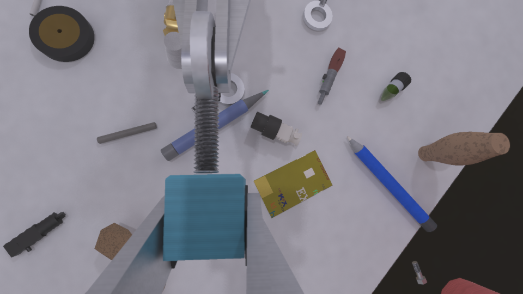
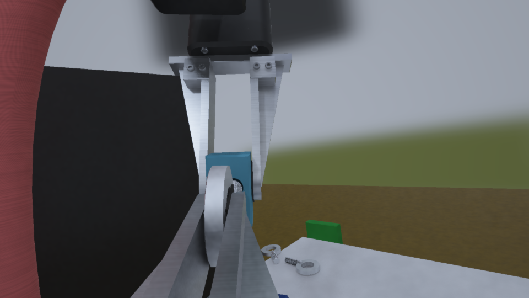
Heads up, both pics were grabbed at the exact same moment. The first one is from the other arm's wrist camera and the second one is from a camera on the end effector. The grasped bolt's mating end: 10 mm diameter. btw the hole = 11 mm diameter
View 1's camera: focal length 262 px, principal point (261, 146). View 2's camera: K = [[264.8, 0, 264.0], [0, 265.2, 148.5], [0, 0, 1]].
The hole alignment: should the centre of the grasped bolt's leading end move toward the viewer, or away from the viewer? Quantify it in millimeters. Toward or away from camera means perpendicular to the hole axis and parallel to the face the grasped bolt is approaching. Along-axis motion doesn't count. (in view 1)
0 mm
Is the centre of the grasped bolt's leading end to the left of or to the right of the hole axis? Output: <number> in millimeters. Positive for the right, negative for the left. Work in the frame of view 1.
0
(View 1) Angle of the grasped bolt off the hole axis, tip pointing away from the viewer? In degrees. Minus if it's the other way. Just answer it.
0
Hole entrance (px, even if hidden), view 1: (206, 176)
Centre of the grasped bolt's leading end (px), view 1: (206, 172)
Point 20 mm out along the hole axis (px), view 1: (206, 125)
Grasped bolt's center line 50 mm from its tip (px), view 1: (207, 52)
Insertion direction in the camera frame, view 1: [0.02, 0.99, -0.14]
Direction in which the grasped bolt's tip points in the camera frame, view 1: [0.02, 0.99, -0.14]
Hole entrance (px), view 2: (233, 188)
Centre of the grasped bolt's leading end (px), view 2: (233, 189)
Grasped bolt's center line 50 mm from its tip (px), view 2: (220, 217)
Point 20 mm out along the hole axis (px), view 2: (229, 196)
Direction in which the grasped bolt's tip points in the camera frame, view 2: [-0.03, -0.05, 1.00]
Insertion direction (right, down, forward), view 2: [-0.03, -0.05, 1.00]
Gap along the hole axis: 1 mm
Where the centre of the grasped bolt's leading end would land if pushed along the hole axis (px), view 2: (233, 188)
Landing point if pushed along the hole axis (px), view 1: (206, 176)
